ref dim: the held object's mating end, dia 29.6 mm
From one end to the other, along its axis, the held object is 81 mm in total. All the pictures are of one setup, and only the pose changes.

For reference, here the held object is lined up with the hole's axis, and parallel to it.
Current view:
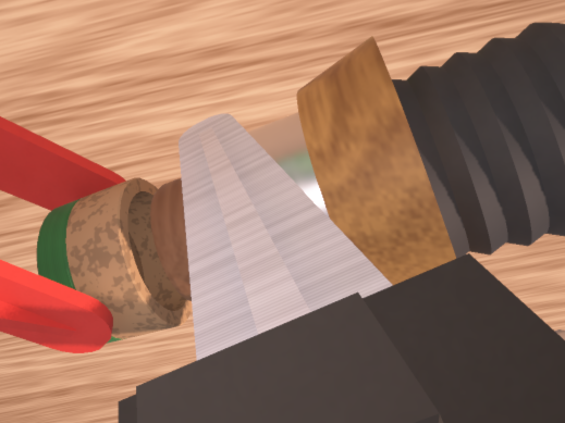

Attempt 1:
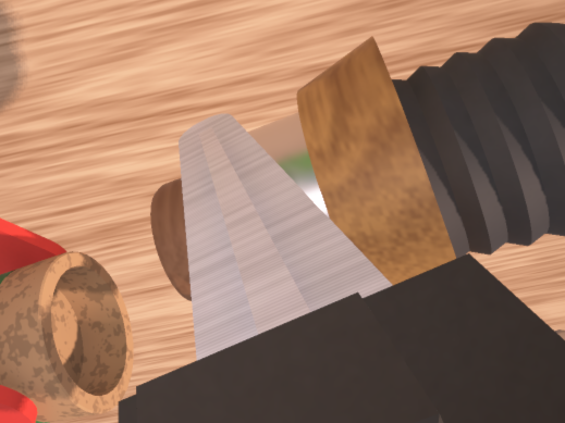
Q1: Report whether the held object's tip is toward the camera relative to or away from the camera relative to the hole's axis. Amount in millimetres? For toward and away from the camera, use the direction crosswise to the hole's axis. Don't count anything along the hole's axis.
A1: 12.7 mm away

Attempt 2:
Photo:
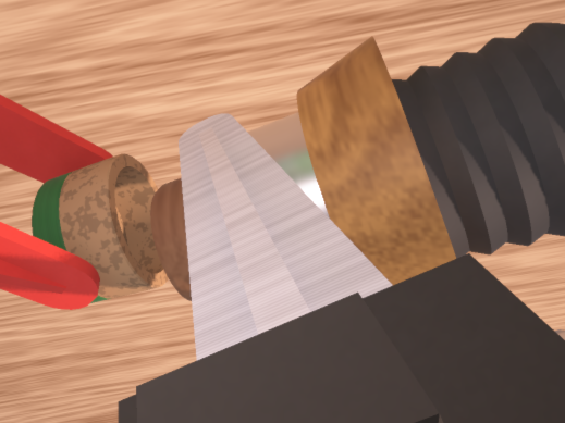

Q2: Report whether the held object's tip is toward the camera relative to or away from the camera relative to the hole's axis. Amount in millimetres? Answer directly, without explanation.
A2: 12.6 mm toward

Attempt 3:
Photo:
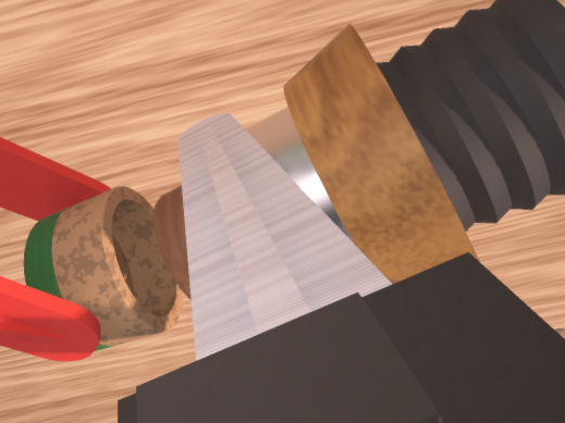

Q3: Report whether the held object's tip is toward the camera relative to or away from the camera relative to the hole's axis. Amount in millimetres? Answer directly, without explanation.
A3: 0.3 mm away

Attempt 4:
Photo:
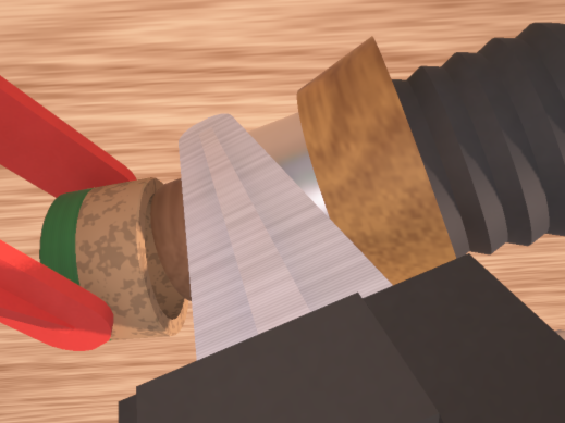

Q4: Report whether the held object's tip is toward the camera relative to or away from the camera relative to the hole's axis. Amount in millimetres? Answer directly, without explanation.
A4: 2.6 mm away

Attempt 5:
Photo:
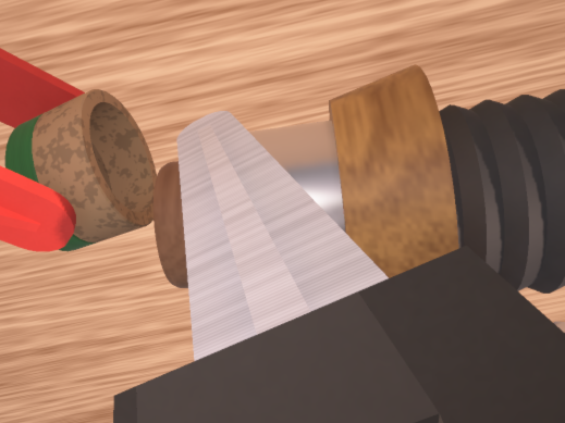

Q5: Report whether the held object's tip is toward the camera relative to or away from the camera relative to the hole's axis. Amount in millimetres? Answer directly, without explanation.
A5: 9.0 mm toward

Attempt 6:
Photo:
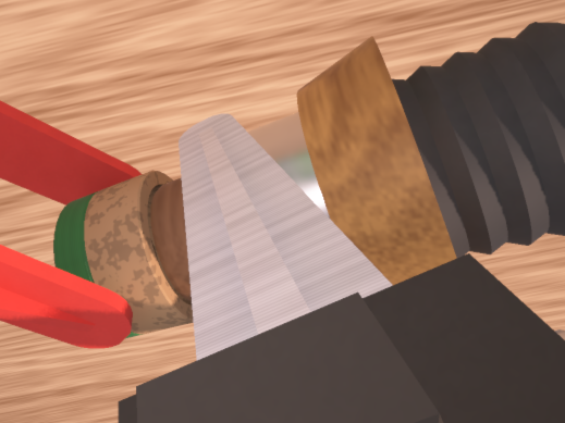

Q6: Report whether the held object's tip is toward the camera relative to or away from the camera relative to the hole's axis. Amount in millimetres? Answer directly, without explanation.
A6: 0.0 mm

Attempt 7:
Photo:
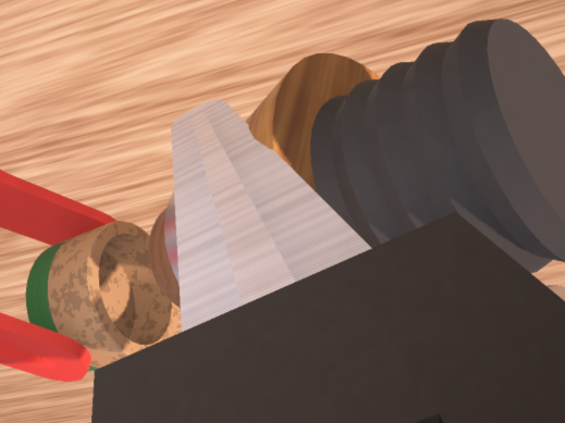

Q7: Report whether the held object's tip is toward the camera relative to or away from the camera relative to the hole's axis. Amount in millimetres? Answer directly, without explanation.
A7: 4.6 mm away
